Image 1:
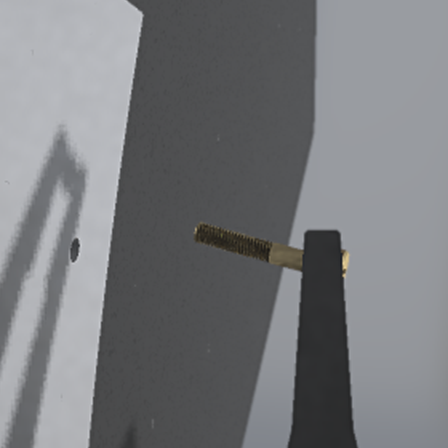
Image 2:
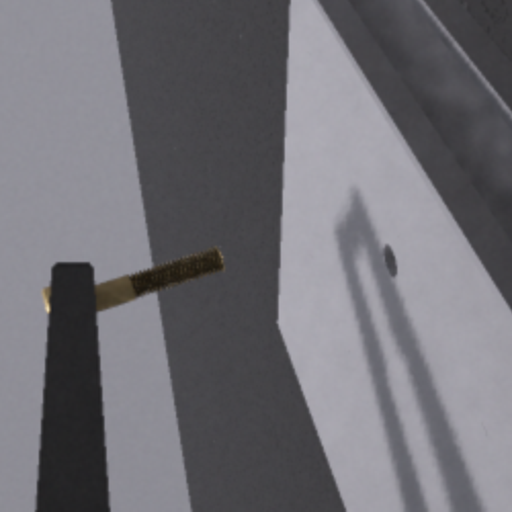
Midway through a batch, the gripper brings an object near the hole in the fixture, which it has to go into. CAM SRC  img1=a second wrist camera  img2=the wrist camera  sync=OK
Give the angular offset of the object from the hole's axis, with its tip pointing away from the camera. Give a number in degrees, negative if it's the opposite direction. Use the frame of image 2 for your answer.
+1
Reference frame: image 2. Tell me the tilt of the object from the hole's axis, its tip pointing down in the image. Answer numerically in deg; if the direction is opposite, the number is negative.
-9
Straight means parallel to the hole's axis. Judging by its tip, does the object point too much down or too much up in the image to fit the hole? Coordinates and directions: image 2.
up
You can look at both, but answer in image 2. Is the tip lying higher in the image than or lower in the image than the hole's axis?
Higher
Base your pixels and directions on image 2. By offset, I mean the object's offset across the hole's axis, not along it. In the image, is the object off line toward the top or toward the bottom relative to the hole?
Toward the top
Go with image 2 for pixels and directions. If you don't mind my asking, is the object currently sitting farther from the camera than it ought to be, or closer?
farther
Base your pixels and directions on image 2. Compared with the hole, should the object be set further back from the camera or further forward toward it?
Further forward
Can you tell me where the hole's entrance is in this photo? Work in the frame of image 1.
(74, 250)
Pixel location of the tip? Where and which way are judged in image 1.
(197, 231)
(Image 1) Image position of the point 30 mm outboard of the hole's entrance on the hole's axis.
(284, 282)
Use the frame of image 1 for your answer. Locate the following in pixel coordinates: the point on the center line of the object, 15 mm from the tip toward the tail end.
(303, 261)
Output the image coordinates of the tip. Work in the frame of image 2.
(220, 258)
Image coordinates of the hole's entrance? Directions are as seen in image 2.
(390, 260)
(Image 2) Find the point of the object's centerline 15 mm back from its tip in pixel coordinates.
(94, 299)
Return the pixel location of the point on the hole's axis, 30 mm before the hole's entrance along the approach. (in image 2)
(119, 301)
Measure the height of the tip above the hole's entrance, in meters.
0.0177
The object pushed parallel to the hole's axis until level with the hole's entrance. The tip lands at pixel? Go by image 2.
(371, 235)
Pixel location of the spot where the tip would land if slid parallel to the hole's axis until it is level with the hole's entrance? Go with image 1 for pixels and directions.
(76, 212)
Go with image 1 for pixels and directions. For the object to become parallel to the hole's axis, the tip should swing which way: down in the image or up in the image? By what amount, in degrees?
8° down
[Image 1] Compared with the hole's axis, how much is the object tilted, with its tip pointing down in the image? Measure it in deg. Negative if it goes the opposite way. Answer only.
-8
